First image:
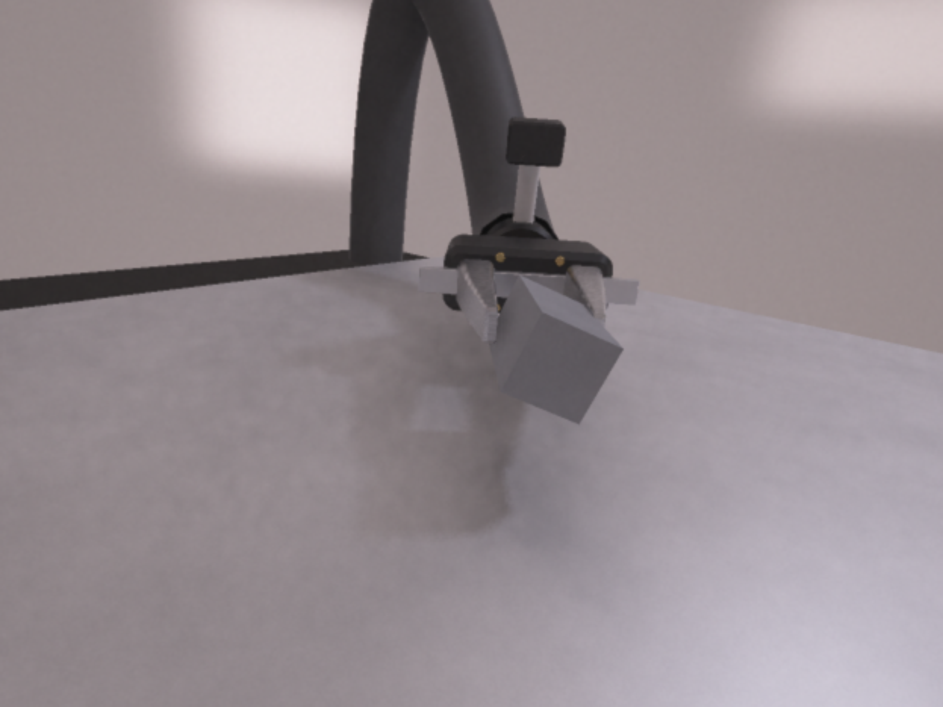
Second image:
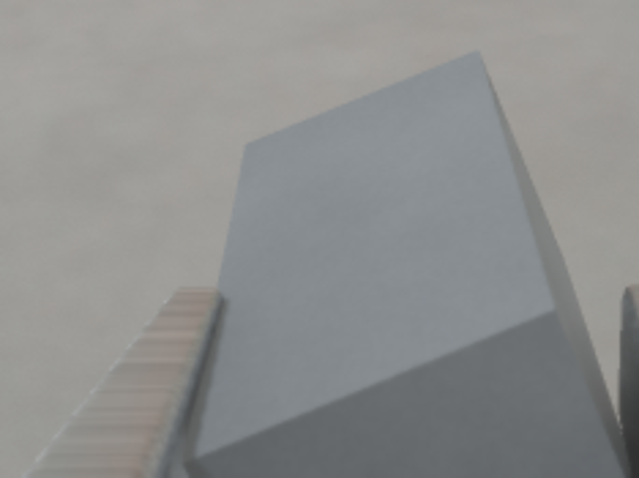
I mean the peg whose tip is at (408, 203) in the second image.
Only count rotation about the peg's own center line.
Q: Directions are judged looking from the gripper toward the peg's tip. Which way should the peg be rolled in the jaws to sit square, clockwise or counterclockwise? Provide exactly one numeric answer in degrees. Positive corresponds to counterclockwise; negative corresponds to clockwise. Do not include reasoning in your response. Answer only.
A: -22

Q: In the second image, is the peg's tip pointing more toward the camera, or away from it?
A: Away
